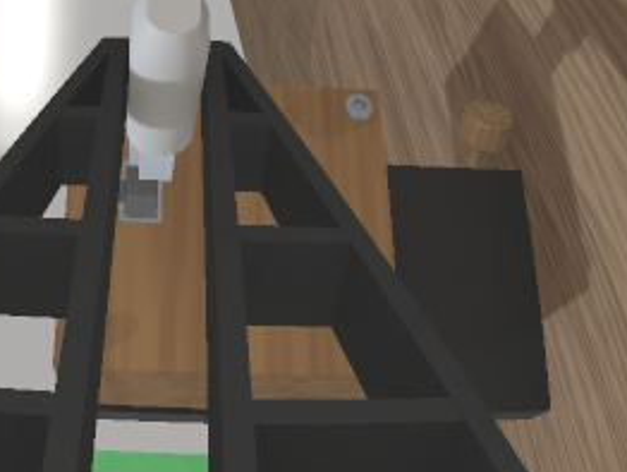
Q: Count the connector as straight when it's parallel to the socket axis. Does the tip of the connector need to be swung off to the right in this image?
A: Yes.
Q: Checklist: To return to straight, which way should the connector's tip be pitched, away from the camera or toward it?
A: The tip should be pitched 3° away from the camera.
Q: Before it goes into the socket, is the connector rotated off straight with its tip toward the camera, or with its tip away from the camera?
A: It's rotated with its tip toward the camera.
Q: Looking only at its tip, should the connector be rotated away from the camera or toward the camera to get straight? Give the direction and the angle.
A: Away from the camera, 3°
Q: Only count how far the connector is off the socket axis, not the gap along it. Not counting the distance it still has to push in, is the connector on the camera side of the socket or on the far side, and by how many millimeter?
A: On the far side, 4.5 mm.
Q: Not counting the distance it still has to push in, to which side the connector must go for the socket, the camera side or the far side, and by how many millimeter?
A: To the camera side, 4.5 mm.
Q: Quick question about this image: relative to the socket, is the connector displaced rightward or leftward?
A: It's displaced rightward.
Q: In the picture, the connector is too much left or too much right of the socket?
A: Too much right
